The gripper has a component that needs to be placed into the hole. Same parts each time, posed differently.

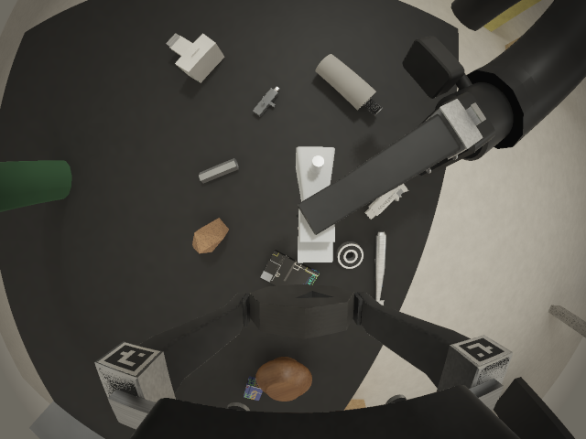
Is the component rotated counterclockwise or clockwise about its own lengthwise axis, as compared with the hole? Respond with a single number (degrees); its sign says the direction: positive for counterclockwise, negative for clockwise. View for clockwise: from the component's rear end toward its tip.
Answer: 0.0
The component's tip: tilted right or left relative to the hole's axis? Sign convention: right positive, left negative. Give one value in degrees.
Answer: 0.0
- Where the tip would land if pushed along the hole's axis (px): (314, 295)
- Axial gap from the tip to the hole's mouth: 19.6 mm

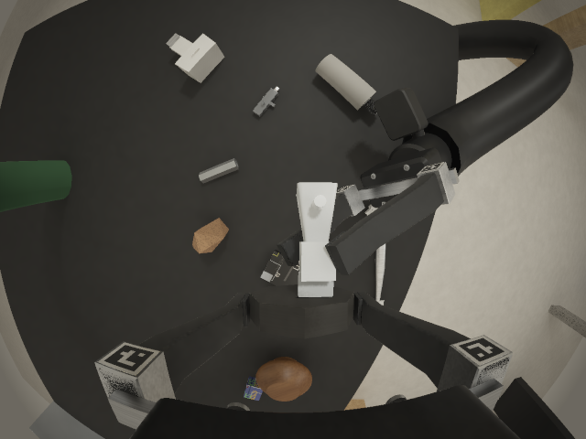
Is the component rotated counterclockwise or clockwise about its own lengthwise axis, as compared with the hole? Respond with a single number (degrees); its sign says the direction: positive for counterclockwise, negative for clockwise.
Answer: 0.0
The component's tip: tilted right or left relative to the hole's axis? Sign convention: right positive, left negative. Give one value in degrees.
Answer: 0.0
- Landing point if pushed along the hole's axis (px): (314, 295)
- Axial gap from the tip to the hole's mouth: 0.2 mm

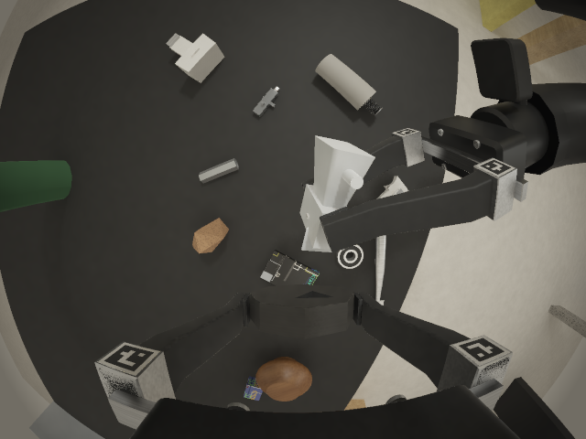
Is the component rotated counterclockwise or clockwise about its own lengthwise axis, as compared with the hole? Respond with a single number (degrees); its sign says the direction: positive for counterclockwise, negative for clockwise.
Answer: 11.4
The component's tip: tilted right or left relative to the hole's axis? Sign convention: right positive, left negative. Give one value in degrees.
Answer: -13.6
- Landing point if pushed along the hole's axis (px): (314, 293)
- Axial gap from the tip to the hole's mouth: 28.3 mm

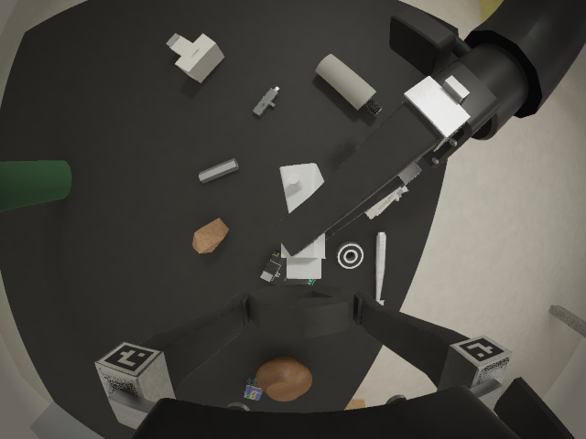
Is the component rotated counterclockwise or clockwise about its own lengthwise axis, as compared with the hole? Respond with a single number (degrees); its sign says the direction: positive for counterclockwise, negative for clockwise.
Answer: -15.6
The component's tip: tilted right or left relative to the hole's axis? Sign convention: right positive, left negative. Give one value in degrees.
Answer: 0.6
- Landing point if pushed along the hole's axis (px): (305, 295)
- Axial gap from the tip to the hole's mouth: 10.1 mm

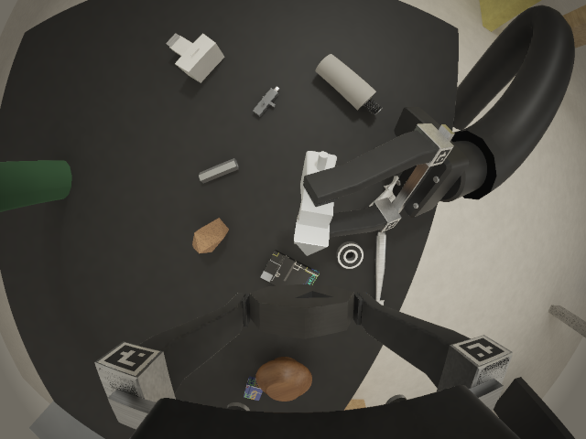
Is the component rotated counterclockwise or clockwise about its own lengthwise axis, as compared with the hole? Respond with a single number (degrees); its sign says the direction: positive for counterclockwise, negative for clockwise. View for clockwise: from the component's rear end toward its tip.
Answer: 3.7
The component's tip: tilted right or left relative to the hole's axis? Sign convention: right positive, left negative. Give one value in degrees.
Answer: -5.5
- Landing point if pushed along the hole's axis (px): (309, 295)
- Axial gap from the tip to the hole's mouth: 27.2 mm

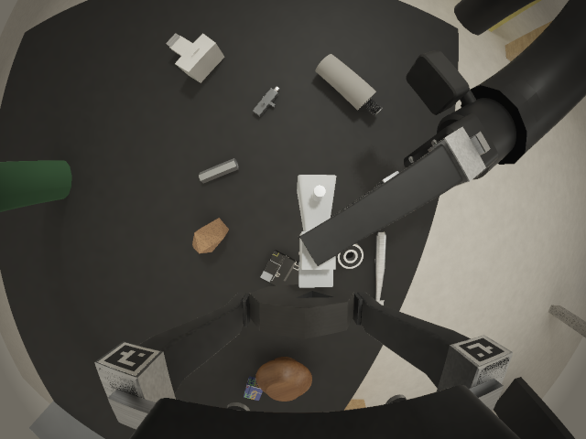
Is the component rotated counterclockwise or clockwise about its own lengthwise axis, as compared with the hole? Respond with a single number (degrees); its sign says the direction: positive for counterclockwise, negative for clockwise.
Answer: 0.0
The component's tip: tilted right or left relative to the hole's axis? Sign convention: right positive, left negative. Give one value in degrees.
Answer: 0.2
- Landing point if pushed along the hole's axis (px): (315, 294)
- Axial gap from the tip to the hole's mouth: 5.0 mm

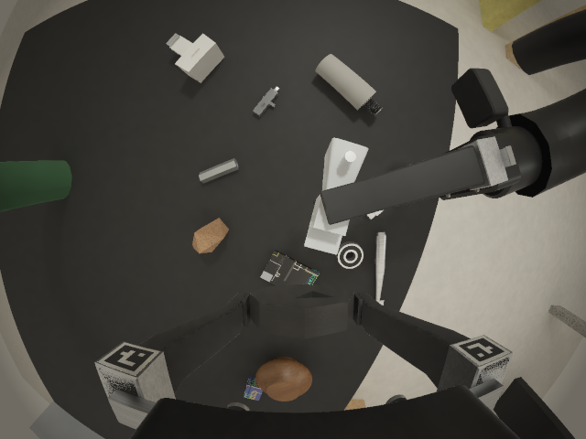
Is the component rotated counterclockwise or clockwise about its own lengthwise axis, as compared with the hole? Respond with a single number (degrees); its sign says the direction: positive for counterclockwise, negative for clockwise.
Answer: 0.0
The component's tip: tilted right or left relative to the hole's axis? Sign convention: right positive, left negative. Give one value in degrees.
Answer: -15.5
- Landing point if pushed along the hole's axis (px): (319, 293)
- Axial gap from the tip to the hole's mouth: 26.3 mm

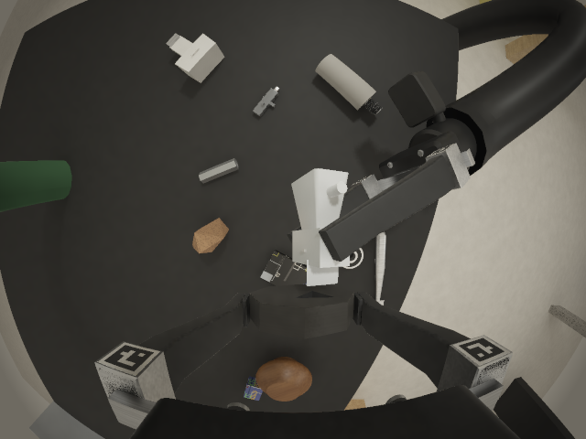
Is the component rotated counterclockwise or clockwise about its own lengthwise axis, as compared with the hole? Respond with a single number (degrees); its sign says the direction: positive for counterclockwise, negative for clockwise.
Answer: 19.9
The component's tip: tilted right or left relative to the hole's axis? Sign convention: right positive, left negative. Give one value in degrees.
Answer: 0.0
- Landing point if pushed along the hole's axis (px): (318, 295)
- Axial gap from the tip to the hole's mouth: 7.0 mm
